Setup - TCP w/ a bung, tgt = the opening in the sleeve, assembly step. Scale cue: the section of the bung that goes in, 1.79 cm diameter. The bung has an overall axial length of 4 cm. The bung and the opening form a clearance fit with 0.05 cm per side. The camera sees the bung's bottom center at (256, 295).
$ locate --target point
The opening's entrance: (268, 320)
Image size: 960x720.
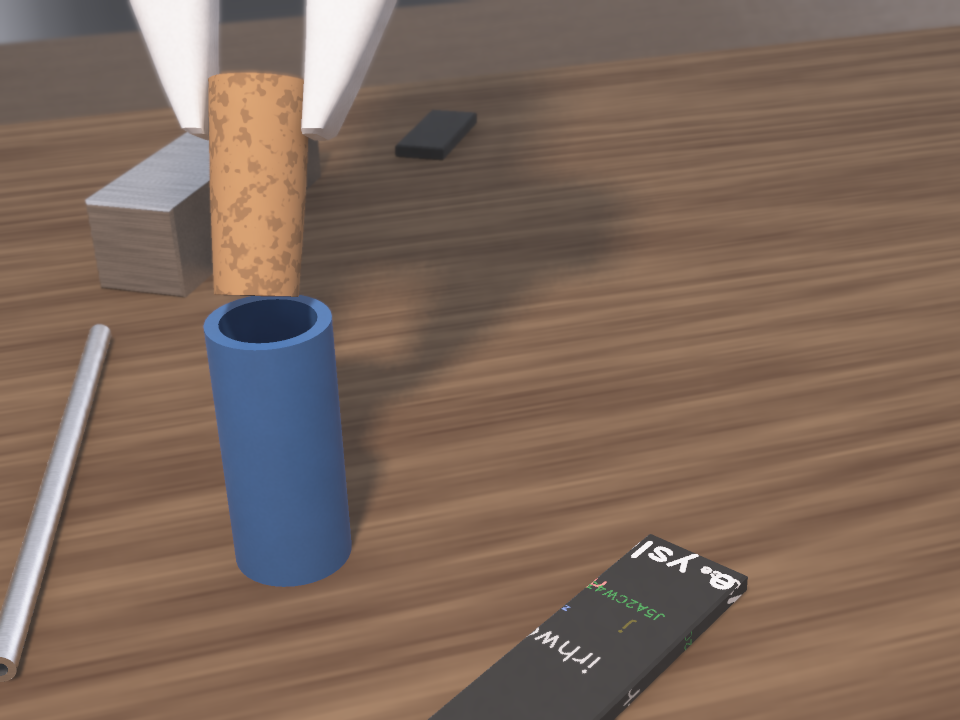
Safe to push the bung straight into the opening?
No. Swing the bung's upper end 7° left and 25° towards the camera, pivoting on its bottom. Move the bung 1.6 mm right. Then slide it straight in.

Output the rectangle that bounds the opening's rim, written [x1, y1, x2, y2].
[218, 299, 317, 343]

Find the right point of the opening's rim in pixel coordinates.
(317, 315)

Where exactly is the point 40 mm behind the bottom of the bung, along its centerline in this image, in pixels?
(259, 82)

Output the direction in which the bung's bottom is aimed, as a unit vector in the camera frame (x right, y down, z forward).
[-0.02, 1.00, 0.04]

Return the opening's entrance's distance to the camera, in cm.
25.0 cm

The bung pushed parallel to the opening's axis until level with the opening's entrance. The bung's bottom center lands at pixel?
(259, 321)

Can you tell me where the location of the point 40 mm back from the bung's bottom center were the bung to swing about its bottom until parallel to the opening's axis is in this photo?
(232, 88)

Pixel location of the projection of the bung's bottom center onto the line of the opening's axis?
(265, 294)
